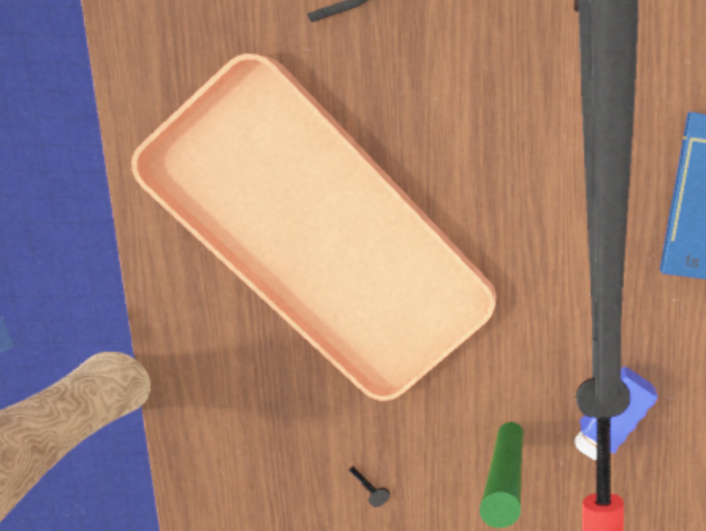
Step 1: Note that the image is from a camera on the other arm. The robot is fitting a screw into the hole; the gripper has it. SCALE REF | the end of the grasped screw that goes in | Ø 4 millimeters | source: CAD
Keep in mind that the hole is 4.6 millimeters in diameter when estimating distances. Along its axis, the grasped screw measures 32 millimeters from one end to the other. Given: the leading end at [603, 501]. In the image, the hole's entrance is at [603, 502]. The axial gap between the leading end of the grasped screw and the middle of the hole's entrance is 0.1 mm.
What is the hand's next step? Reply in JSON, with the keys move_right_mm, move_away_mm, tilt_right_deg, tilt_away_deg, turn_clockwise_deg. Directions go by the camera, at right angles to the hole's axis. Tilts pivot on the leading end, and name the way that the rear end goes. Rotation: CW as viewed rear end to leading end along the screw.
{"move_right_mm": 0.0, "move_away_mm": 0.0, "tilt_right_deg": 0, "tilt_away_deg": 0, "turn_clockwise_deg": 0}
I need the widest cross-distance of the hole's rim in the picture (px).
18 px
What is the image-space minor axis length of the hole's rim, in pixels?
9 px
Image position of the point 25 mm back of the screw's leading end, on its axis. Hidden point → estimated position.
[603, 404]
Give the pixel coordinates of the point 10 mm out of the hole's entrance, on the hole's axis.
[603, 463]
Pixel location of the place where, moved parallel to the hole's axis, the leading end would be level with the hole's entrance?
[603, 502]
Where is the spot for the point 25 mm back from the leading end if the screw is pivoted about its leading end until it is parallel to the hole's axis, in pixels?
[603, 404]
